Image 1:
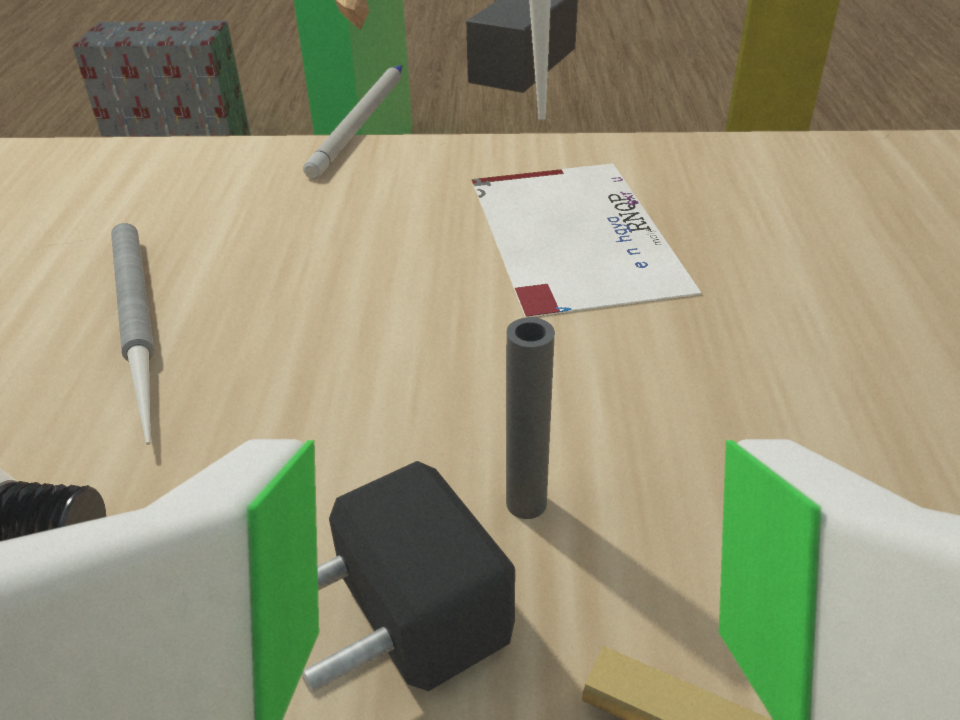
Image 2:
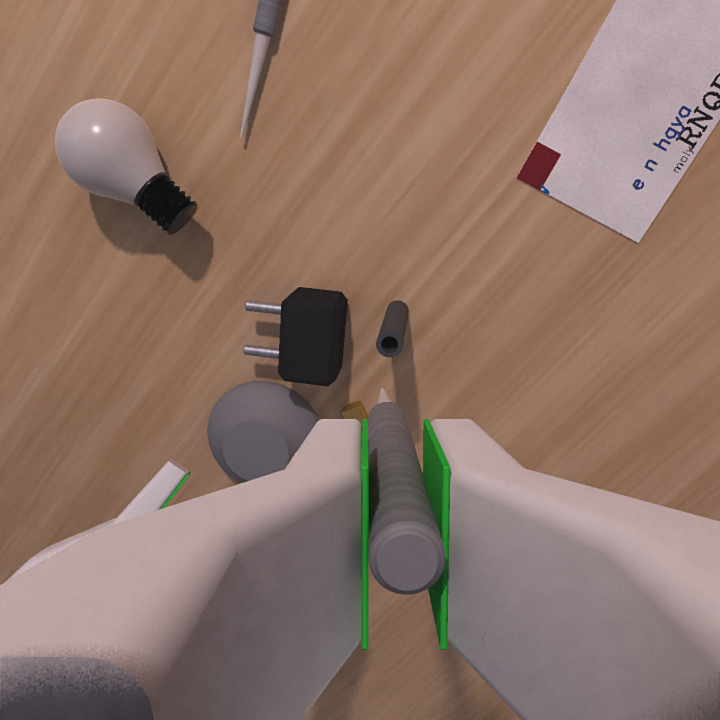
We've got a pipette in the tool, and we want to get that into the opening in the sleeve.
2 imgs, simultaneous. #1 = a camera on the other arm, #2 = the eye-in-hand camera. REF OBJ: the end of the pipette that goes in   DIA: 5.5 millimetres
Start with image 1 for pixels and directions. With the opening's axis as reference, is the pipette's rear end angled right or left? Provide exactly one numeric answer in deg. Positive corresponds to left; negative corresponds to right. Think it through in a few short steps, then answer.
Tip at [542, 118]
10 mm back along its center line: [540, 53]
If it were straight, that would be at [543, 56]
The difference has a component of 3.0 px left
At about 6.54 px/mm, that's 3.0 / 6.54 = 0.5 mm
Its rear end leans asin(0.5 / 10) = 3° that way, so its tip points right
Answer: 3

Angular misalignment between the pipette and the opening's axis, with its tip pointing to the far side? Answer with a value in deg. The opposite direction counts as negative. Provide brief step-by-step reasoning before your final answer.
Tip at [542, 118]
10 mm back along its center line: [540, 53]
If it were straight, that would be at [543, 56]
The difference has a component of 5.0 px to the far side
At about 2.38 px/mm, that's 5.0 / 2.38 = 2.1 mm
Its rear end leans asin(2.1 / 10) = 12° that way, so its tip points to the near side
Answer: -12

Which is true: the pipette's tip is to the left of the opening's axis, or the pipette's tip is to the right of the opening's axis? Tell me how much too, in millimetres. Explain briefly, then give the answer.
Tip at [542, 118], opening at [530, 331]
Gap along the axis ≈ 42.8 mm
Pushed straight in, it lands at [536, 330]
Its miss has a component of 5.5 px right
Scale that way ≈ 5.23 px/mm
Offset = 5.5 / 5.23 = 1.1 mm
Answer: right, 1.1 mm

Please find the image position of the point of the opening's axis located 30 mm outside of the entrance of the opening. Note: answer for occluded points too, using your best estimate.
[533, 191]

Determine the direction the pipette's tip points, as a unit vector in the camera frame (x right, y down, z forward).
[0.05, 0.89, 0.46]

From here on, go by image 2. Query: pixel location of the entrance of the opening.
[389, 344]

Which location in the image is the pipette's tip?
[382, 390]

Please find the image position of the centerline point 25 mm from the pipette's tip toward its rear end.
[385, 408]

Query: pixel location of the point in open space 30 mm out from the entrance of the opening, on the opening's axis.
[382, 373]

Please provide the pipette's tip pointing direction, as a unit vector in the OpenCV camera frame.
[0.00, -0.12, 0.99]

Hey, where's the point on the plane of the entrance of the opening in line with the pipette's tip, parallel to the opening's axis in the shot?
[392, 345]

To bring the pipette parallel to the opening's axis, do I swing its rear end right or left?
left

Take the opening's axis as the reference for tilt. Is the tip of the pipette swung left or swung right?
It's swung left.
